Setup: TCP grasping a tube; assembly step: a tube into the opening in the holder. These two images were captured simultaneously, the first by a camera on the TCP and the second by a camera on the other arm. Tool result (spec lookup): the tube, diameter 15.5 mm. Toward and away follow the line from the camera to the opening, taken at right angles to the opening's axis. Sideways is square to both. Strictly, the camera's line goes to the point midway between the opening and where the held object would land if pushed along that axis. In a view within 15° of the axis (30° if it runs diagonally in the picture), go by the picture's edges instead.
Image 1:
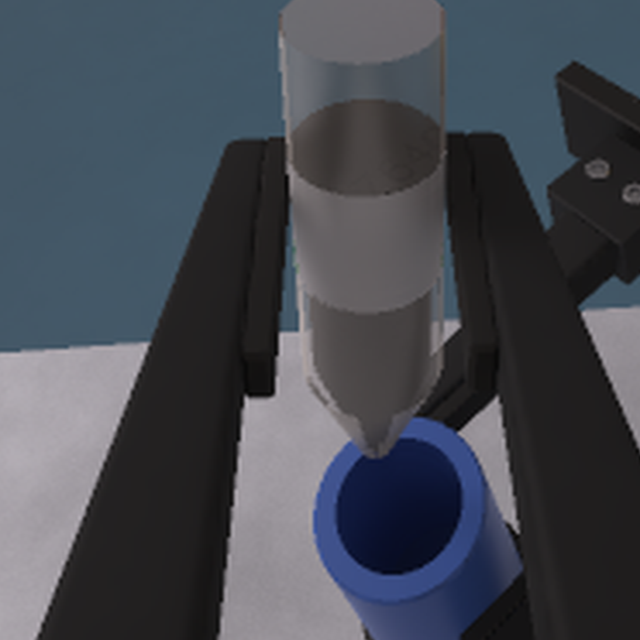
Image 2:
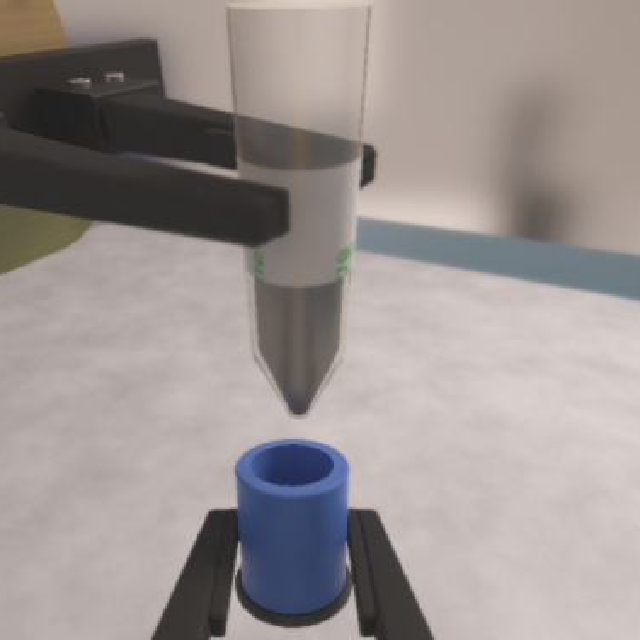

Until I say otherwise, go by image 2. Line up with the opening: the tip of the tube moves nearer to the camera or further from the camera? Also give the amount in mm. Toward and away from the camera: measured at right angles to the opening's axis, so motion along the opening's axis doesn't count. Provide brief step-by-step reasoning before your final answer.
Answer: Image 2: tip at (298, 412), opening at (292, 463)
Image 1: tip at (375, 443), opening at (398, 503)
Let g be the gap along the axis, d the offset away from image 2's camera, and s the offset to the right in image 2
s ≈ 1.3 mm
In image 2 it looks 9.2 mm out along the axis: 0.87 g + 0.5 d = 9.2
In image 1 it looks 0.9 mm across the axis (right is positive): -0.99 d - 0.17 s = 0.9
Solving: g = 11.2 mm, d = -1.1 mm
So: 1.1 mm further
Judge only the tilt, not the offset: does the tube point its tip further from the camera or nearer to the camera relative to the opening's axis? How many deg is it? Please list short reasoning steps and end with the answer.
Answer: If it were straight, the tube would be seen about 66° from end-on
It's seen about 49° from end-on
Its back end leans 66 - 49 = 17° nearer to the camera, so its tip points further from the camera
So: 17° further
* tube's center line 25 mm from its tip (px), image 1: (370, 283)
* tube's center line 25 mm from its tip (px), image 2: (298, 285)
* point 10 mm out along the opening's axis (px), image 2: (291, 416)
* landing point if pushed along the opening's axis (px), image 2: (299, 466)
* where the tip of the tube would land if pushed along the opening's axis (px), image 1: (399, 488)
